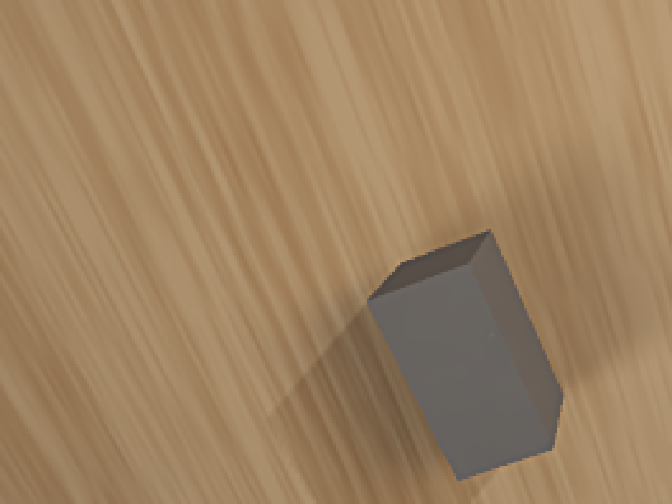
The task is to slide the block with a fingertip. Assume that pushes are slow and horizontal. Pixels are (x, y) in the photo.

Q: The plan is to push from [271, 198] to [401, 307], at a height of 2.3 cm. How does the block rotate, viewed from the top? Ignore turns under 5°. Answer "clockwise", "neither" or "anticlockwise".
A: neither
